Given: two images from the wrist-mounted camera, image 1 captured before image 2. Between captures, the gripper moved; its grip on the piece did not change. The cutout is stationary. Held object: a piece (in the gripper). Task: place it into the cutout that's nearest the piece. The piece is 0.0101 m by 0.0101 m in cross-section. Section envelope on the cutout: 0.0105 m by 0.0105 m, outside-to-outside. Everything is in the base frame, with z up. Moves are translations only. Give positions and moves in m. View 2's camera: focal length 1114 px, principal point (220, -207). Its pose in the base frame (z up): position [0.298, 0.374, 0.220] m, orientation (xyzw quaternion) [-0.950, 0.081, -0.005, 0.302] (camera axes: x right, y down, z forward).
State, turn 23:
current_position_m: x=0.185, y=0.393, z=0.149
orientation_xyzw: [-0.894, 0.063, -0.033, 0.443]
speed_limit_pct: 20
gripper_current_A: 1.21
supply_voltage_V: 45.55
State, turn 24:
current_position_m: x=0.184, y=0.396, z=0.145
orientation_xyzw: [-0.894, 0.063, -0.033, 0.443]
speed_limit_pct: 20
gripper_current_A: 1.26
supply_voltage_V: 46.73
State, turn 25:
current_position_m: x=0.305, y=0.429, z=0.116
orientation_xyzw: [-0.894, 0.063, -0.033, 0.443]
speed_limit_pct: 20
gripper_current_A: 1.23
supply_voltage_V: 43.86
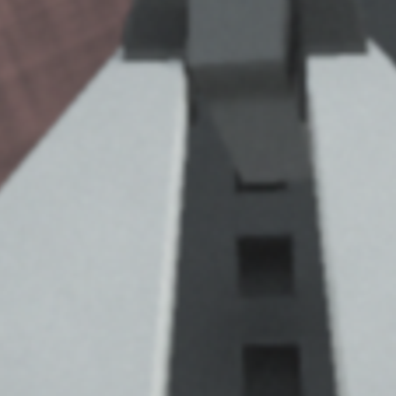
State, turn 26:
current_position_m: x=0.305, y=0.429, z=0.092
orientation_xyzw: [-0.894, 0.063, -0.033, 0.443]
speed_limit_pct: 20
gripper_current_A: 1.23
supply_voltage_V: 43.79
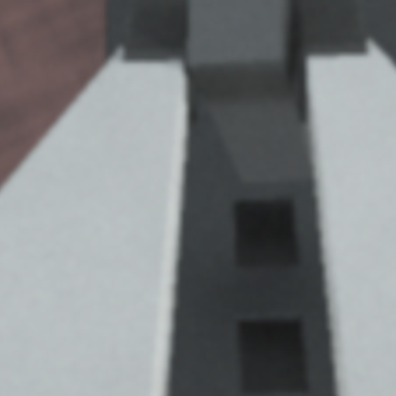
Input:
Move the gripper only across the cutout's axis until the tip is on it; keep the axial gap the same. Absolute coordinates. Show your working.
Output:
Now at x=0.305, y=0.429, z=0.092
Move by x=-0.002, y=-0.002, z=0.000
x: 0.305 - 0.002 = 0.303
y: 0.429 - 0.002 = 0.427
z: 0.092 + 0.000 = 0.092
So: x=0.303, y=0.427, z=0.092

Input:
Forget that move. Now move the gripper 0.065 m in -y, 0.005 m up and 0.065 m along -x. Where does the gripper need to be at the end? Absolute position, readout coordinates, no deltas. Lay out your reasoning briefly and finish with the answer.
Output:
Now at x=0.305, y=0.429, z=0.092
Move by x=-0.065, y=-0.065, z=0.005
x: 0.305 - 0.065 = 0.240
y: 0.429 - 0.065 = 0.364
z: 0.092 + 0.005 = 0.097
So: x=0.240, y=0.364, z=0.097

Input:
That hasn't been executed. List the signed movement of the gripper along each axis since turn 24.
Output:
x=0.121, y=0.033, z=-0.053
